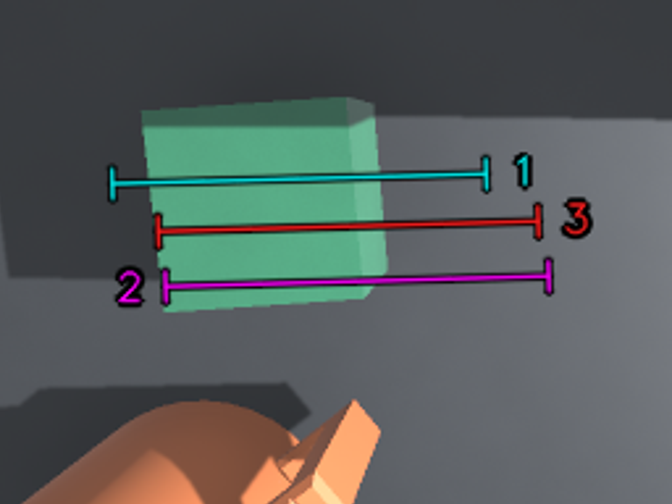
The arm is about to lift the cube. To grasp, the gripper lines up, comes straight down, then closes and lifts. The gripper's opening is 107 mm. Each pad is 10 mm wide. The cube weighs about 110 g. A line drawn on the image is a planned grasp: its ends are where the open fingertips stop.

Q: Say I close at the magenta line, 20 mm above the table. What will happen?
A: It slips out as the fingers close.
